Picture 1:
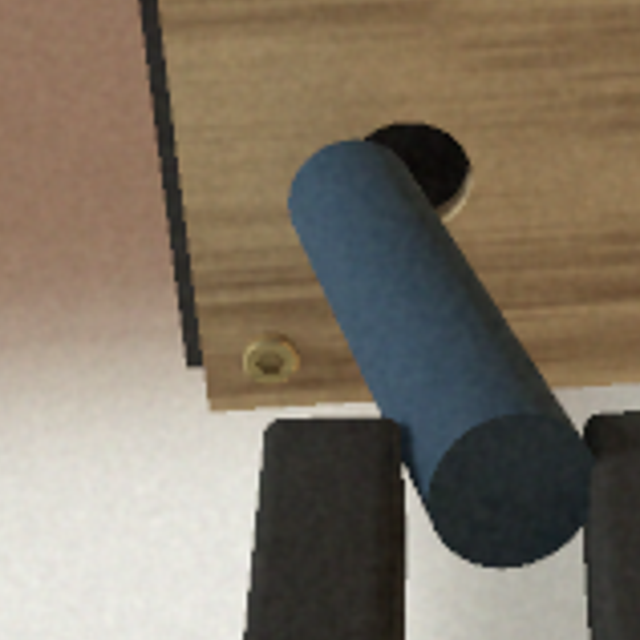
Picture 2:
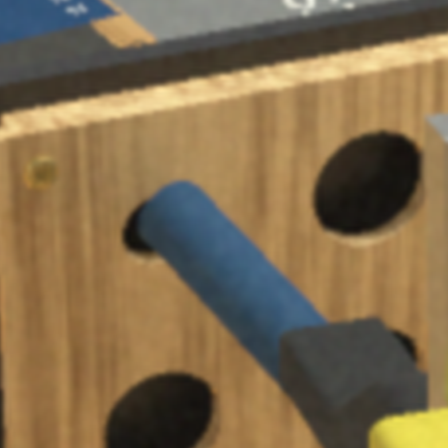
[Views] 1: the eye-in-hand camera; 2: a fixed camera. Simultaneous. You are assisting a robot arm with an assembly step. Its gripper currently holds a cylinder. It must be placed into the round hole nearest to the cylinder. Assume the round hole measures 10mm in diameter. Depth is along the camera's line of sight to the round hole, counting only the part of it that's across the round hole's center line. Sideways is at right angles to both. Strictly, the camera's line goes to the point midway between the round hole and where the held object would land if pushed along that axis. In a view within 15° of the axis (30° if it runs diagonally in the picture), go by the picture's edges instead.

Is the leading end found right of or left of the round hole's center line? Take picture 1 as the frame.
left

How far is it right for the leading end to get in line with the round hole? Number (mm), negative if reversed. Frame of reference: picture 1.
4.4

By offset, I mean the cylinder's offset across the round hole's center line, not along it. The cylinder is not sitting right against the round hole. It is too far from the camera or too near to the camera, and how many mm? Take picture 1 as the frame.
Too near to the camera, by 0.7 mm.

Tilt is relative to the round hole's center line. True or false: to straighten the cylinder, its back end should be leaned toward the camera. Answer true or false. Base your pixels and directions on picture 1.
false

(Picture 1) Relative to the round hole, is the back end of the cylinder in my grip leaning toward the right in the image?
Yes

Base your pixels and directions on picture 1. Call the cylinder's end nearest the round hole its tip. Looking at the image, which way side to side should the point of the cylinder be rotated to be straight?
Right
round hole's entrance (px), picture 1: [408, 178]
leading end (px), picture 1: [352, 201]
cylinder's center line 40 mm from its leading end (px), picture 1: [474, 422]
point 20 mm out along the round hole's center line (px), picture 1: [424, 321]
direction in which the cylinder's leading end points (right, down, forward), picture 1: [-0.26, -0.42, 0.87]
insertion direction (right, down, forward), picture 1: [-0.11, -0.60, 0.79]
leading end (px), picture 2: [171, 212]
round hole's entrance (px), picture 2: [158, 230]
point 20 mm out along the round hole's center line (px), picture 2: [213, 304]
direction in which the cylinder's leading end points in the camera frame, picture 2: [-0.48, -0.48, 0.74]
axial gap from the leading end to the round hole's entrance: 3.8 mm
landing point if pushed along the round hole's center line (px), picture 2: [161, 199]
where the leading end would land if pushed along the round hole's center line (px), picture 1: [350, 176]
